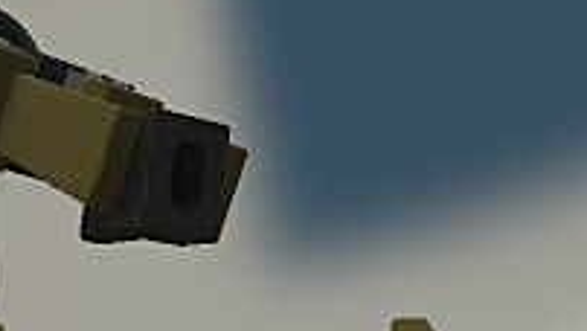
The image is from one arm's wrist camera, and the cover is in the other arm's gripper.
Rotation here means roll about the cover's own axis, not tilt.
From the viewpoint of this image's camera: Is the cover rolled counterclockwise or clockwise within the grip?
counterclockwise
